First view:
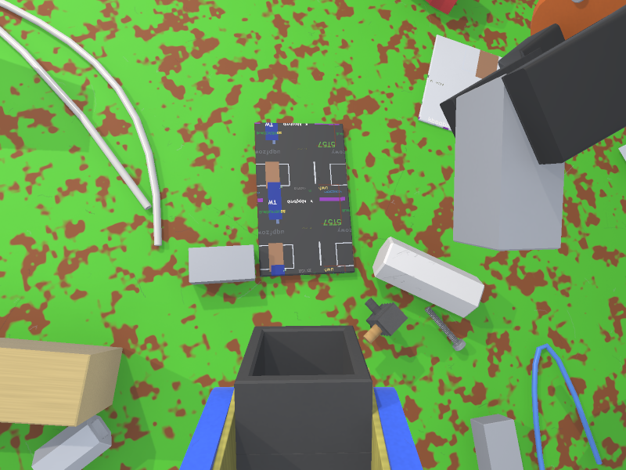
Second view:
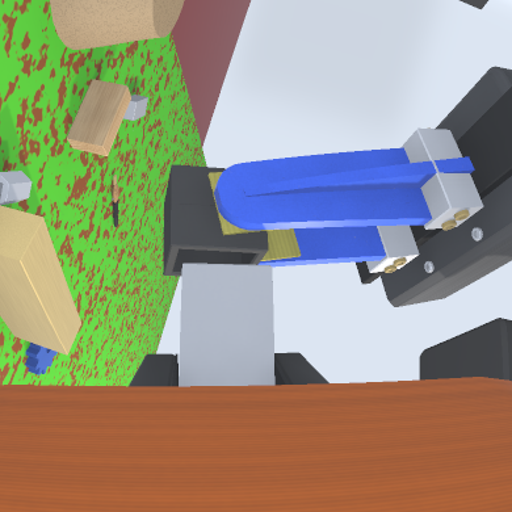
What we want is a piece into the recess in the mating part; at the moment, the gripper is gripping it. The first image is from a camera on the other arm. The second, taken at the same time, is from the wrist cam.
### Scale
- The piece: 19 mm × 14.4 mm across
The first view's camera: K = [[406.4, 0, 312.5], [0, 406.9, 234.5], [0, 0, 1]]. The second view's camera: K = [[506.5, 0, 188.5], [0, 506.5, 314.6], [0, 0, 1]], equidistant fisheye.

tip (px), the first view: (502, 245)
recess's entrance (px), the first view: (303, 348)
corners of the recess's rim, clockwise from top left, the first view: (264, 329), (343, 328), (355, 373), (251, 374)
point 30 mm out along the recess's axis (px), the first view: (302, 213)
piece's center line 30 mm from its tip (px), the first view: (506, 113)
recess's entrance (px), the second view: (212, 263)
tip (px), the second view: (225, 275)
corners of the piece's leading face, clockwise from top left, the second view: (182, 262), (272, 264), (263, 287), (183, 285)
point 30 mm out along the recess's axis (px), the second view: (214, 354)
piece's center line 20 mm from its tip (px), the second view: (224, 363)
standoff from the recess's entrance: 22 mm
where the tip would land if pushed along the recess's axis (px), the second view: (222, 190)
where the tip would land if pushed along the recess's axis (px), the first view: (497, 335)
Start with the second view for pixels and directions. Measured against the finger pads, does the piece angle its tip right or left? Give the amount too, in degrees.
right, 2 degrees
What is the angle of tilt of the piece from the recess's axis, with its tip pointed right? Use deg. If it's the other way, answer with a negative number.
+2
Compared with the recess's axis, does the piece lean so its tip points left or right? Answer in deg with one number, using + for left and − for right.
-2
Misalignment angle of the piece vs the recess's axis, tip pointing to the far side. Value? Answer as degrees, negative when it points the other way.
0
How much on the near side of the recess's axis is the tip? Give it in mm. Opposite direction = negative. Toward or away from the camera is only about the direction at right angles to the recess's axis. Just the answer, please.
+47
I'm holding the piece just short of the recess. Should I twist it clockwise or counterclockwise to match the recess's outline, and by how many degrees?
Clockwise, 8 degrees.
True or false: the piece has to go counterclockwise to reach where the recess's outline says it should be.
False.
